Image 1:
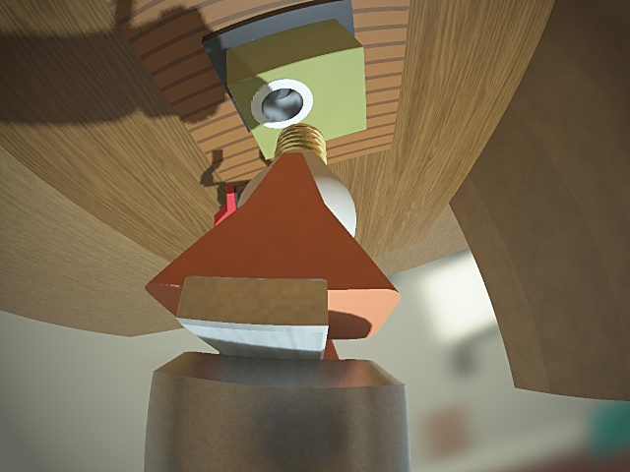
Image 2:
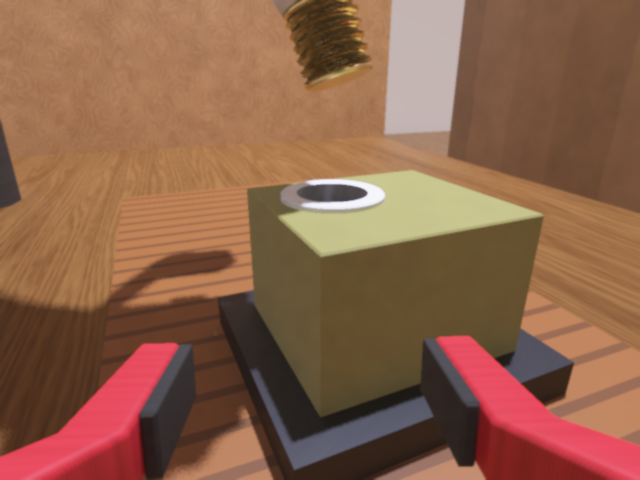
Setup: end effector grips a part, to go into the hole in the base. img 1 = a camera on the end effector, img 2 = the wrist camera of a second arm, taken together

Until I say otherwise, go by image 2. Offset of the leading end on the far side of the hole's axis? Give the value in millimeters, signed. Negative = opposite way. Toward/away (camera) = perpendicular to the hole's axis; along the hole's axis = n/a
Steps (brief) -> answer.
Image 2: leading end at (339, 80), hole at (332, 192)
Image 1: leading end at (301, 142), hole at (282, 105)
Let g be the gap along the axis, d the offset away from image 2's camera, and s the offset to the right in image 2
s ≈ 2.2 mm
In image 2 it looks 39.5 mm out along the axis: 0.96 g + 0.27 d = 39.5
In image 1 it looks 22.0 mm out along the axis: 0.61 g - 0.72 d + 0.33 s = 22.0
Solving: g = 39.9 mm, d = 4.3 mm
So: 4.3
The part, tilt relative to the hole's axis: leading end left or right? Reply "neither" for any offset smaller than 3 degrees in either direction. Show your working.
Leading end at (339, 80)
20 mm back along its center line: (323, 22)
If it were straight, that would be at (340, 17)
The difference has a component of 17.5 px left
At about 2.91 px/mm, that's 17.5 / 2.91 = 6.0 mm
Its tail end leans asin(6.0 / 20) = 17° that way, so its leading end points right
So: Right
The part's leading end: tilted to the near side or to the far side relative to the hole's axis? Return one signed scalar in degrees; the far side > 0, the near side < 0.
-9
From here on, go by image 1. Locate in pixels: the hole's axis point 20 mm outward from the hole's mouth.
(288, 124)
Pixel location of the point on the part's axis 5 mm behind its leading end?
(300, 147)
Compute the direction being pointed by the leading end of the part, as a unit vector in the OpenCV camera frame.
[0.00, -0.80, 0.61]
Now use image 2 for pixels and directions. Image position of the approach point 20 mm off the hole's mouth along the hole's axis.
(332, 139)
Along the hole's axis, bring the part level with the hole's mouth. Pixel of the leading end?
(338, 189)
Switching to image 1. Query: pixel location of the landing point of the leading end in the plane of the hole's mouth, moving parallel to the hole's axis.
(287, 100)
